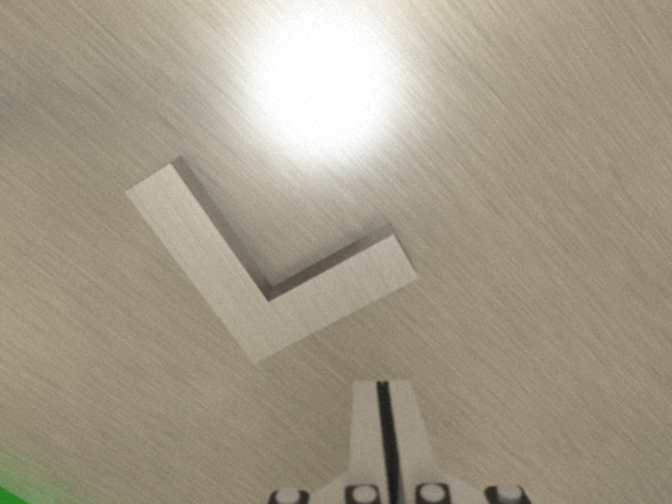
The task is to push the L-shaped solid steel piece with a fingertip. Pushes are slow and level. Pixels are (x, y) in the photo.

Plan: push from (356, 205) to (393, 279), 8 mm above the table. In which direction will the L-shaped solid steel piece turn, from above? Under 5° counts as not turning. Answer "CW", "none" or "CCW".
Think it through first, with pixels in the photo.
In the photo, it goes mostly down.
The center of mass is at (269, 271).
The push's line passes right of the center of mass.
Pushing down, right of the center of mass, turns it clockwise.
Answer: CW
